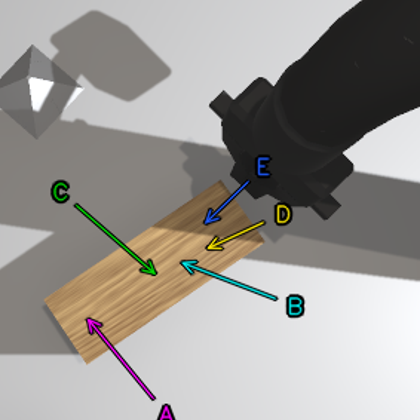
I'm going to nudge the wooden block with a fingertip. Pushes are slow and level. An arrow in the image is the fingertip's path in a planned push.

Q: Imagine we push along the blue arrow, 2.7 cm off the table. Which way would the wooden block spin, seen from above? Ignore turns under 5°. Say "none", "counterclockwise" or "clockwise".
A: none
